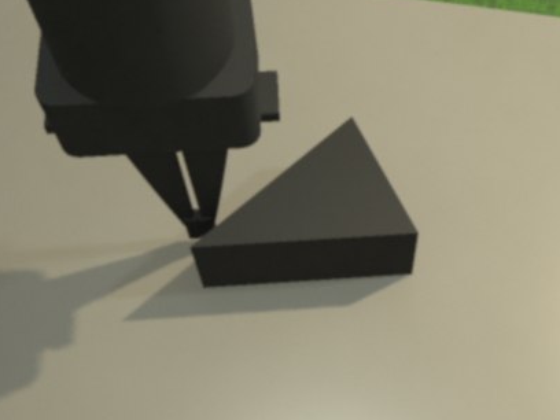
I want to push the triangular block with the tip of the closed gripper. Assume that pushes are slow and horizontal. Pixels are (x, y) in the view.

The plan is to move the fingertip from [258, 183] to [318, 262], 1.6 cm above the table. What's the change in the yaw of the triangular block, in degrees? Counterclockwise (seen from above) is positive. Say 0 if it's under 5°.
29

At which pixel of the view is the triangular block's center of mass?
[322, 219]

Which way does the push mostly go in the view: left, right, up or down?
down
